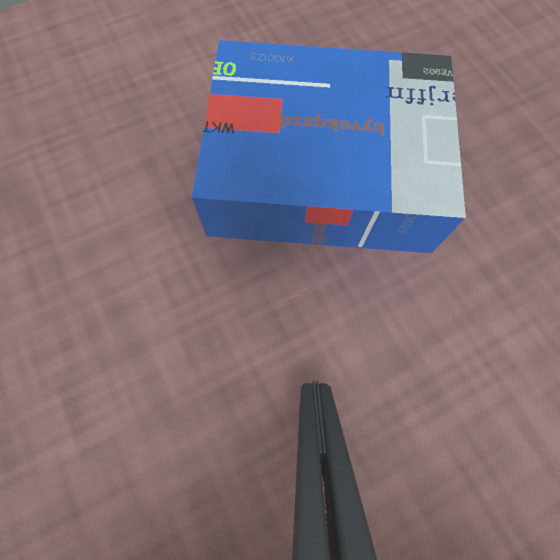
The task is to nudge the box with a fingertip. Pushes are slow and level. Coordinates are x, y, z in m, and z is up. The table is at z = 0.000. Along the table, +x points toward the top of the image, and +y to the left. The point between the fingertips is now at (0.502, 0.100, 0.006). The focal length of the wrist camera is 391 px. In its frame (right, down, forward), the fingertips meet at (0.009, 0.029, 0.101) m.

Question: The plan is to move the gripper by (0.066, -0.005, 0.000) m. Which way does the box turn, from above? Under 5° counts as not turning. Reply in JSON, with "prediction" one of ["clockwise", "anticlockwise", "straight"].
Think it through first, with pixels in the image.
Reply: The push goes from (314, 392) to (325, 174).
In the image, it goes mostly up.
The center of mass is at (326, 147). Projected to the push's height, it's at (324, 158).
The push's line passes through the center of mass.
Pushing up, through the center of mass, slides it with almost no turn.
Answer: {"prediction": "straight"}

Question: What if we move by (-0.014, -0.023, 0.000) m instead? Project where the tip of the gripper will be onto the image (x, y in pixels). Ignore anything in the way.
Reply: (410, 449)

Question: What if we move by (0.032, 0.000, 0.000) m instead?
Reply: (311, 274)
